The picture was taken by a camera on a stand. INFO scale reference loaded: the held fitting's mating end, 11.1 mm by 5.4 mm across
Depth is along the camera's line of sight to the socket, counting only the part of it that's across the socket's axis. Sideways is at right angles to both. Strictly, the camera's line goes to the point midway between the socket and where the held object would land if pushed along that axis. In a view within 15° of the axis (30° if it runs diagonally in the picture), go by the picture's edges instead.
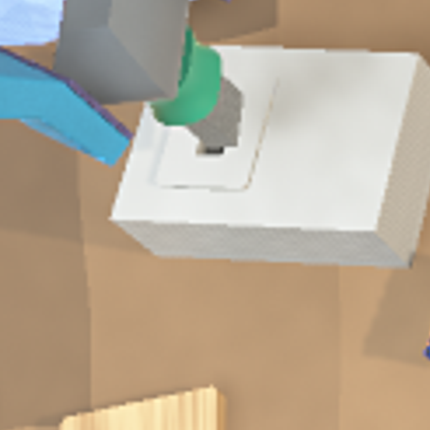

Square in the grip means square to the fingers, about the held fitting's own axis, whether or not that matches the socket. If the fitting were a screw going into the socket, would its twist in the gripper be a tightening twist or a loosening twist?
It would be a loosening twist of 29.2 degrees.

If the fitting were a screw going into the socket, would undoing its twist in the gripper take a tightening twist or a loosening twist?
It would take a tightening twist of 29.2 degrees.

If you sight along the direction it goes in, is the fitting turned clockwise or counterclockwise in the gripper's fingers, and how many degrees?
Counterclockwise, 29.2 degrees

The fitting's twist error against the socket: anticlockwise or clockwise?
The twist error is anticlockwise.

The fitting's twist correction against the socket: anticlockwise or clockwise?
The twist correction is clockwise.

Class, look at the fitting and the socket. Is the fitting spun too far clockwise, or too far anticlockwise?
anticlockwise

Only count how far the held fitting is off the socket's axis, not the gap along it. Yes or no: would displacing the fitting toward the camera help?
No
